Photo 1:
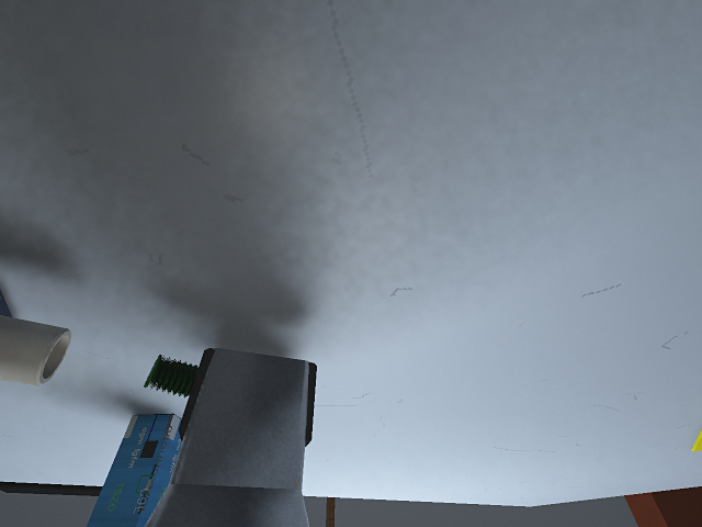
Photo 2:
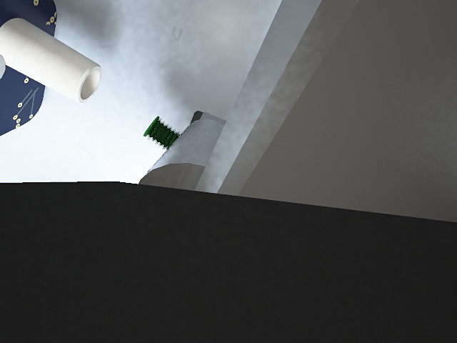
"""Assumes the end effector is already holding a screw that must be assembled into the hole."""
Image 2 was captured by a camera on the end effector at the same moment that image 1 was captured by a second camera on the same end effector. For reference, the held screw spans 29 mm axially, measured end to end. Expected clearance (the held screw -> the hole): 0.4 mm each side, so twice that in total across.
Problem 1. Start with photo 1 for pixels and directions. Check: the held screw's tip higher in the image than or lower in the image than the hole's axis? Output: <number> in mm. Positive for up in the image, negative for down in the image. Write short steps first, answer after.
Tip at (151, 370), hole at (56, 356)
Gap along the axis ≈ 17.3 mm
Pushed straight in, it lands at (62, 354)
Its miss has a component of 3.1 px up in the image
Scale that way ≈ 5.44 px/mm
Offset = 3.1 / 5.44 = 0.6 mm
=> 0.6
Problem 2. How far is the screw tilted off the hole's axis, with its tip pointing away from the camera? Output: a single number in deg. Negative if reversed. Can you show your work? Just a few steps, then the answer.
If it were straight, the screw would be seen about 86° from end-on
It's seen about 92° from end-on
Its back end leans 92 - 86 = 6° away from the camera, so its tip points towards the camera
=> -6
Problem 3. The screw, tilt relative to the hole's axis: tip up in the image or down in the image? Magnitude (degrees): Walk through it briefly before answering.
Tip at (151, 370)
10 mm back along its center line: (194, 381)
If it were straight, that would be at (196, 378)
The difference has a component of 4.1 px down in the image
At about 4.49 px/mm, that's 4.1 / 4.49 = 0.9 mm
Its back end leans asin(0.9 / 10) = 5° that way, so its tip points up in the image
=> up, 5 degrees
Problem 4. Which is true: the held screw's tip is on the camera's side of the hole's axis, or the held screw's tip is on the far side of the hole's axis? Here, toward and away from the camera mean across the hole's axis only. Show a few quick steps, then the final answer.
Photo 1: tip at (151, 370), hole at (56, 356)
Photo 2: tip at (150, 125), hole at (90, 85)
Let g be the gap along the axis, d the offset away from photo 1's camera, and s the offset downward in photo 1
s ≈ -0.6 mm
In photo 1 it looks 17.6 mm out along the axis: 0.97 g + 0.25 d = 17.6
In photo 2 it looks 1.7 mm across the axis (down is positive): 0.67 d + 0.74 s = 1.7
Solving: g = 17.3 mm, d = 3.2 mm
=> far side
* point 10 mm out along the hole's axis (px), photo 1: (112, 366)
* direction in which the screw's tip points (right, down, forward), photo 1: [-0.81, -0.42, -0.41]
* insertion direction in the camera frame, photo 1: [-0.88, -0.31, -0.36]
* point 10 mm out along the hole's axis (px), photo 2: (127, 106)
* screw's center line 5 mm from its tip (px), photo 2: (164, 135)
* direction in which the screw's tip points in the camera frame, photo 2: [-0.75, -0.57, -0.34]
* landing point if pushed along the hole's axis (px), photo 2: (91, 92)
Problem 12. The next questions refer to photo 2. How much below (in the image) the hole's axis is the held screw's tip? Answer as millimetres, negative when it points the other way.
1.7
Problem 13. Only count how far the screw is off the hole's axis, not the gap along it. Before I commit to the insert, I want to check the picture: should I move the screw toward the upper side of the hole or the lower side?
Move it toward the upper side in the picture.
